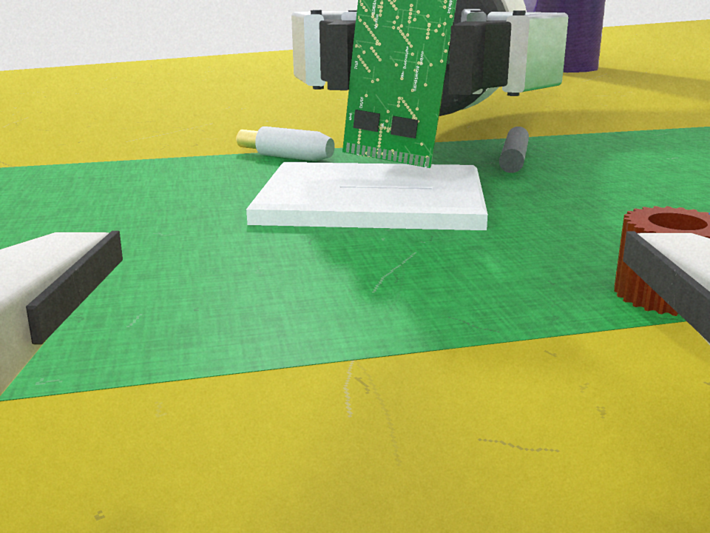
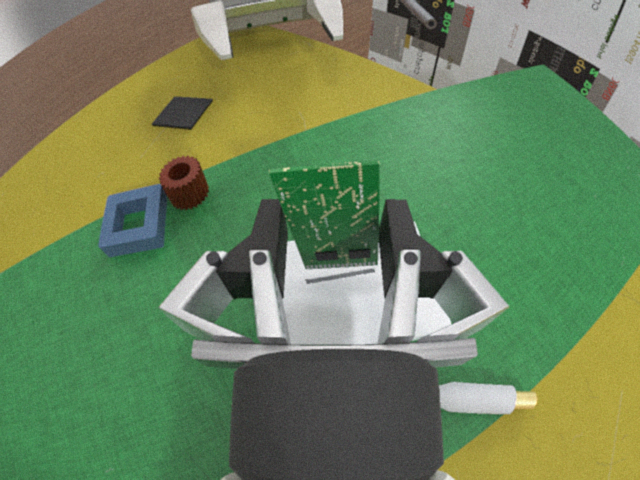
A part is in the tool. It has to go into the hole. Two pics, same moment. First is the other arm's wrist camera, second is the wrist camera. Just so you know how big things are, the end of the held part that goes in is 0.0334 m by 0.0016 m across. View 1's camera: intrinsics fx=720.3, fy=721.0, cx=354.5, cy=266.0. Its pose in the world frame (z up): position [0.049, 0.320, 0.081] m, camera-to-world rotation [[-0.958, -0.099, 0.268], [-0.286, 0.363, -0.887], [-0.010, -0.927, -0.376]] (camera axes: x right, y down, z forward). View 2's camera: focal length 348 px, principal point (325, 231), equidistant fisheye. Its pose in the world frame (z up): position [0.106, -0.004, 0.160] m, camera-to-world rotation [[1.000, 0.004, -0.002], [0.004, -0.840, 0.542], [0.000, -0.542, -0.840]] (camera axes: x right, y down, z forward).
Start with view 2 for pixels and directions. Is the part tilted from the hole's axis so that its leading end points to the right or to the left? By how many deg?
7° right
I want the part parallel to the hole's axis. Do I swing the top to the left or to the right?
Right
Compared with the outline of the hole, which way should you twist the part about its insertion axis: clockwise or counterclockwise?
Twist it counterclockwise.
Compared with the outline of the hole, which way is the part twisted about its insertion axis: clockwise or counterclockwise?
It's twisted clockwise.
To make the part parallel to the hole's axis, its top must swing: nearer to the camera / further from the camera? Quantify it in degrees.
1° further
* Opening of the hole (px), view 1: (385, 187)
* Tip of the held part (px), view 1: (386, 159)
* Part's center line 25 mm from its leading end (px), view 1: (395, 91)
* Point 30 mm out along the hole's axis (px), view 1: (386, 105)
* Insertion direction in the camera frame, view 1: [0.01, 0.93, 0.38]
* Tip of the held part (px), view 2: (341, 266)
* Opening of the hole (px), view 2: (340, 275)
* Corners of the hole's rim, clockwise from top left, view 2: (305, 279), (373, 267), (375, 271), (306, 284)
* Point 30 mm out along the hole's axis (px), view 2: (343, 244)
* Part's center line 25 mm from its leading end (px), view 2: (336, 238)
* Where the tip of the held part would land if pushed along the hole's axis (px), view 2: (340, 275)
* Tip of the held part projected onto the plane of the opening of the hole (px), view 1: (385, 187)
